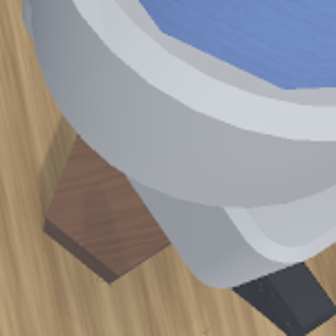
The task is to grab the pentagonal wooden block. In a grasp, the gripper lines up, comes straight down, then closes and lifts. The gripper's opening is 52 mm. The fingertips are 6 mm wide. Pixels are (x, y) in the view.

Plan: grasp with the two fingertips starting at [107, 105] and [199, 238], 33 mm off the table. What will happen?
The fingers miss it, and close on air.
